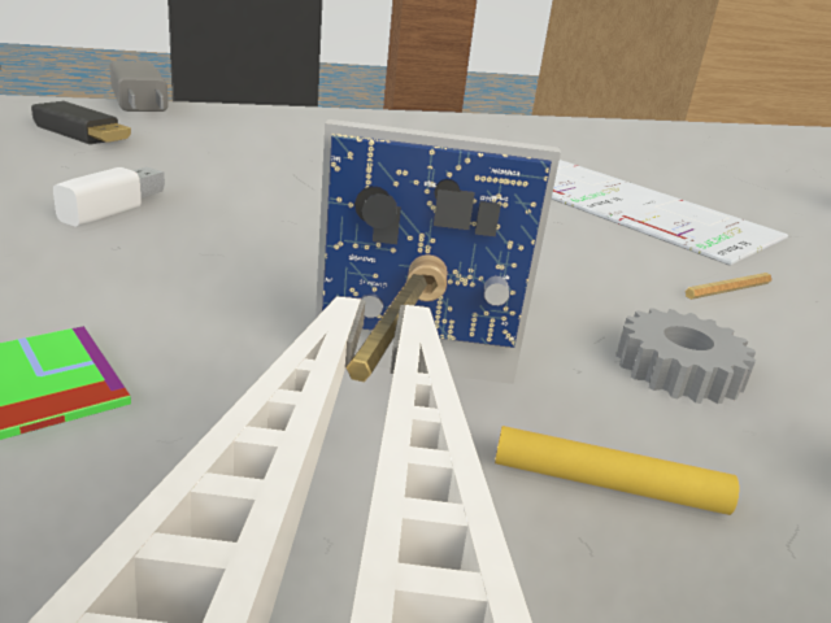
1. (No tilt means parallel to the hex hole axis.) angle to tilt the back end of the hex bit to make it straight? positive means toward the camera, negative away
-4°
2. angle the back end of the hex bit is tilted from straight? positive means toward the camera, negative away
+4°
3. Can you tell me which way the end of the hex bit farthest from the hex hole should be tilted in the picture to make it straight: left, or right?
Right
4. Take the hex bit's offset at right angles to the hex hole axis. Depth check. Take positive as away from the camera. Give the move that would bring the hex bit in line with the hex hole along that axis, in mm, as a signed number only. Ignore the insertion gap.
+3.6
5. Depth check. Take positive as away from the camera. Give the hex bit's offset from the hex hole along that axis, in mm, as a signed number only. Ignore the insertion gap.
-3.6
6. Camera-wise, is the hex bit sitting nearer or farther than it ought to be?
nearer
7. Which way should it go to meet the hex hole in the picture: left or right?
Right
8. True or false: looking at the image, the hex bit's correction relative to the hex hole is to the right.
True
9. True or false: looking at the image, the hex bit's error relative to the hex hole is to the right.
False
